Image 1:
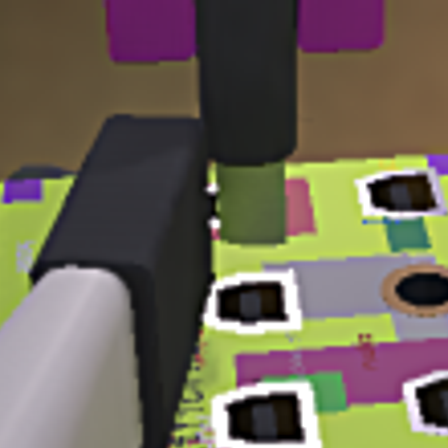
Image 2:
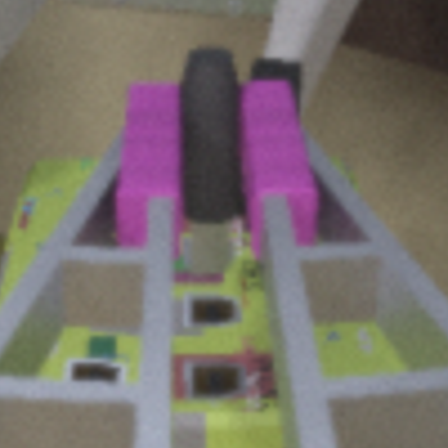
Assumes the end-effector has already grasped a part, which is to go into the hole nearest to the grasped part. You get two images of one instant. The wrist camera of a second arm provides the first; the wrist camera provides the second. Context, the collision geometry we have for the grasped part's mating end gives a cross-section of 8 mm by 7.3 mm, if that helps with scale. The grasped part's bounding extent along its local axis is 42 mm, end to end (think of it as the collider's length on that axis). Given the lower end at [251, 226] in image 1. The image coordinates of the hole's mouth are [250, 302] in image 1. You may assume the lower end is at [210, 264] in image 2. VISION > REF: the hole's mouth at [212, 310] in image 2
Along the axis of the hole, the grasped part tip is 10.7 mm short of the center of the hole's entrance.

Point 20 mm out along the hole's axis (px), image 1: [242, 152]
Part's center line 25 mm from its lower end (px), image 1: [245, 30]
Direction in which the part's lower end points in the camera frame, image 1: [-0.05, 0.88, 0.47]
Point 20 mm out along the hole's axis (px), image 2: [213, 224]
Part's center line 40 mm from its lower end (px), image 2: [209, 65]
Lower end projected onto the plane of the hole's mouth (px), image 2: [209, 309]
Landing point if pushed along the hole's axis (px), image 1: [255, 304]
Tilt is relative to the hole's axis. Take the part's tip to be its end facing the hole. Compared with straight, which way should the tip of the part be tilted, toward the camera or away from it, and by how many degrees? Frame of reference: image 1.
Toward the camera, 4°
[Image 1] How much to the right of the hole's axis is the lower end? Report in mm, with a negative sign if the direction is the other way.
0
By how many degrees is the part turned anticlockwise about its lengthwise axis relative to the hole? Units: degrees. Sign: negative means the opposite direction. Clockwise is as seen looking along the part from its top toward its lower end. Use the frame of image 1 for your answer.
0
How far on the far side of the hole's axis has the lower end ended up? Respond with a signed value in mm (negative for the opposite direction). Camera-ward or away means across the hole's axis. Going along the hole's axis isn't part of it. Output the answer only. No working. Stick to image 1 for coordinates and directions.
0
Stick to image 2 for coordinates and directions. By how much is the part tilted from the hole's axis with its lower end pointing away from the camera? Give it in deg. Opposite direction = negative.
-4
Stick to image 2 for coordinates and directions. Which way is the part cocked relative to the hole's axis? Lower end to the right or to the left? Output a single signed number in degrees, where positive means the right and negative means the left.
1
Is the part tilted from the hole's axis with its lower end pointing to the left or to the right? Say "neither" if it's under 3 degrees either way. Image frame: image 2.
neither
